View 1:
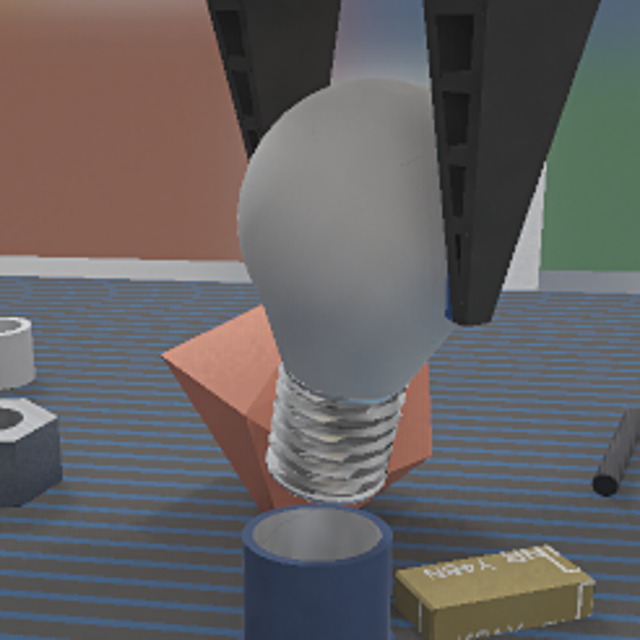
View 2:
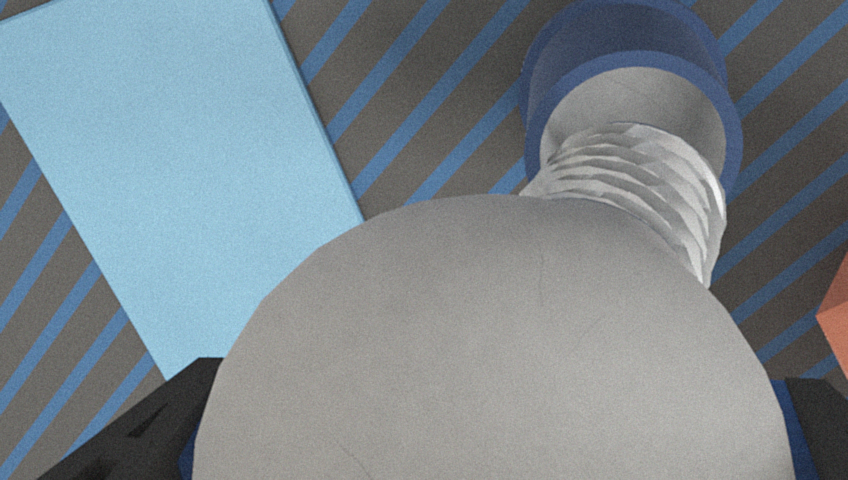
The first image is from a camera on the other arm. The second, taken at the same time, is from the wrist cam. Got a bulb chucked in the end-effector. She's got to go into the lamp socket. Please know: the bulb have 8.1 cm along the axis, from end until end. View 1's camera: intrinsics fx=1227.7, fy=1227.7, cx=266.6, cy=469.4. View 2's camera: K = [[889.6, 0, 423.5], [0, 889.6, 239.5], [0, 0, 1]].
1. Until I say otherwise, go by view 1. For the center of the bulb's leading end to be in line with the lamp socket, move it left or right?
left
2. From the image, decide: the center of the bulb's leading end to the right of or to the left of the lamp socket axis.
right
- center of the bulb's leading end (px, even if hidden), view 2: [629, 205]
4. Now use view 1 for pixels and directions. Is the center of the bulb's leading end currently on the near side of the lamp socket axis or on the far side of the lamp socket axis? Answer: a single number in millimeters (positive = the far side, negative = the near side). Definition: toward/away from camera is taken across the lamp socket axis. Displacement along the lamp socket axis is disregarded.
-0.2
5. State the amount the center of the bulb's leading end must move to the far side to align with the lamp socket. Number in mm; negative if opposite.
0.2
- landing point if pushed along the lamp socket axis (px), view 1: [325, 533]
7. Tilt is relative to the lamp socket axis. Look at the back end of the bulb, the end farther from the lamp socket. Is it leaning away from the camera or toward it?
Toward it
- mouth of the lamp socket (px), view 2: [631, 154]
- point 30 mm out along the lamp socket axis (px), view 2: [648, 252]
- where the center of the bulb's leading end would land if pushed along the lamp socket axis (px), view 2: [623, 163]
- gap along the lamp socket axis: 14.5 mm
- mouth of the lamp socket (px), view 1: [316, 533]
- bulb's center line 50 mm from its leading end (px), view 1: [367, 251]
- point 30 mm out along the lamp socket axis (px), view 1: [317, 399]
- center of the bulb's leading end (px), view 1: [325, 470]
